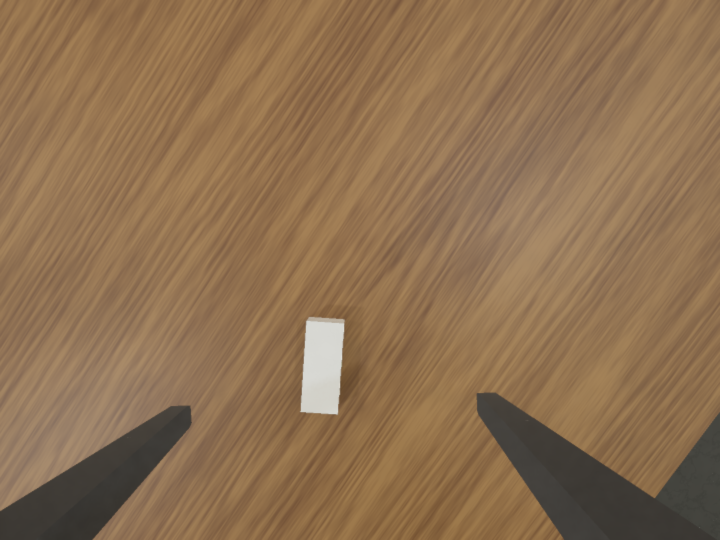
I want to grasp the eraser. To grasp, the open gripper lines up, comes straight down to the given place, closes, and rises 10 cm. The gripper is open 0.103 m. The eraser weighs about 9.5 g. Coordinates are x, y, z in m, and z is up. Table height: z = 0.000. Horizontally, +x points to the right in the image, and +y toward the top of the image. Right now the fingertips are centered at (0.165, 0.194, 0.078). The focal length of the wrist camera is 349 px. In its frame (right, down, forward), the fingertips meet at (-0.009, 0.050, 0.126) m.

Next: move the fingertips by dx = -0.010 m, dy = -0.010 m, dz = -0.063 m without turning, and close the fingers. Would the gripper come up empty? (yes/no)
yes
